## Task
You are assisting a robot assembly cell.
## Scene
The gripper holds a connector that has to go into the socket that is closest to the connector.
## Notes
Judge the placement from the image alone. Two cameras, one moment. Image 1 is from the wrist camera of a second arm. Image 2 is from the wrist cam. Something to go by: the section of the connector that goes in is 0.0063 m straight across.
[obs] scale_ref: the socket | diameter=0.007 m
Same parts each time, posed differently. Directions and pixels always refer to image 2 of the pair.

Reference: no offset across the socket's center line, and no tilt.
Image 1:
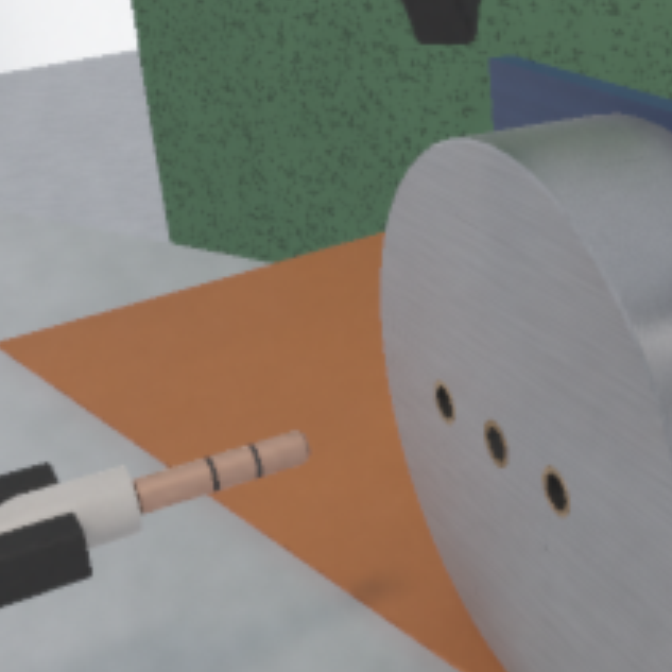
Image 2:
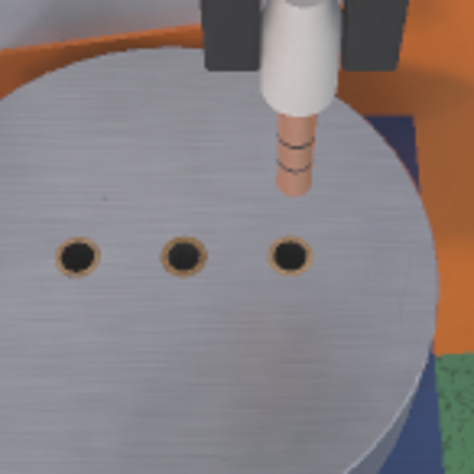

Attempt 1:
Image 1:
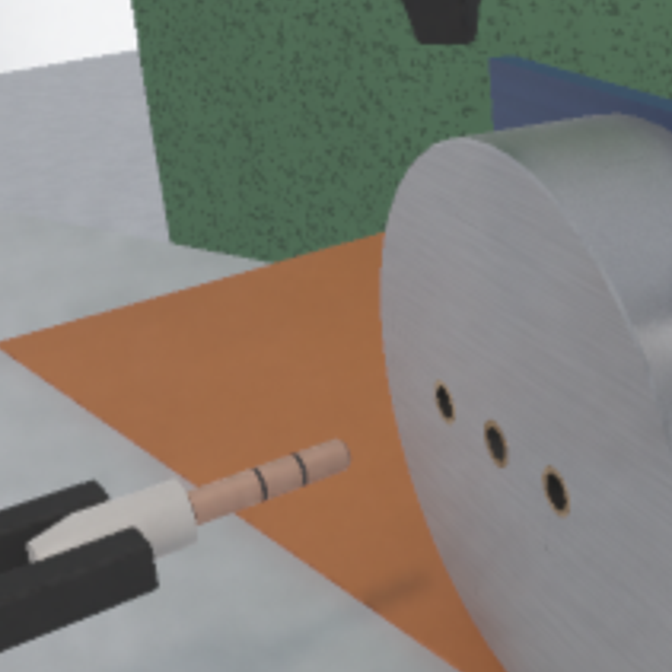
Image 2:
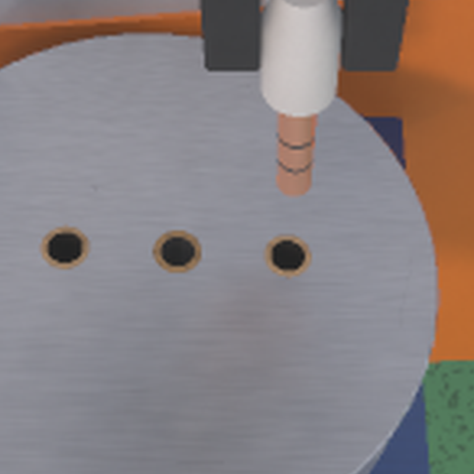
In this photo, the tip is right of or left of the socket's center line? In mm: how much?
left, 1.9 mm
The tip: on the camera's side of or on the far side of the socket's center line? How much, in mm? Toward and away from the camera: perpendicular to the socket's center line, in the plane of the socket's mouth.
far side, 3.1 mm
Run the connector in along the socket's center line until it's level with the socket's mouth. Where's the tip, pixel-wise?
[281, 240]
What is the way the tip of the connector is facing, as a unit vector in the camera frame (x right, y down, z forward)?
[-0.01, 0.47, 0.88]

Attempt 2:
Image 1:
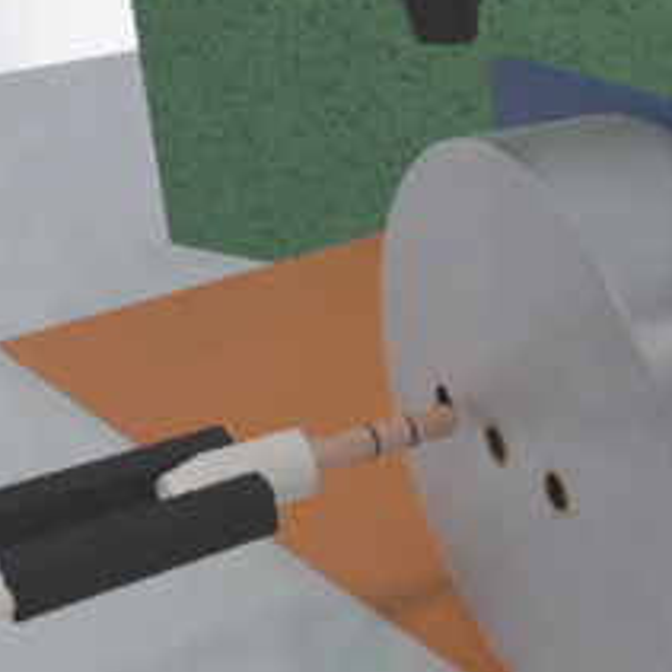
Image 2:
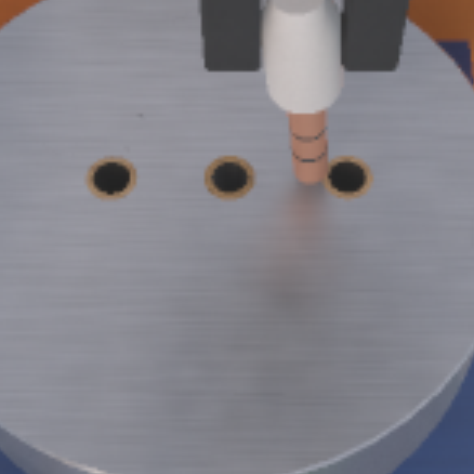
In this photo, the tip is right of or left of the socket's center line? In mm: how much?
left, 6.8 mm
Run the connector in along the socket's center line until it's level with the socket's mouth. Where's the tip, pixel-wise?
[310, 176]
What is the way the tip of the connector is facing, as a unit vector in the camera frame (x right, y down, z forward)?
[0.07, 0.40, 0.91]
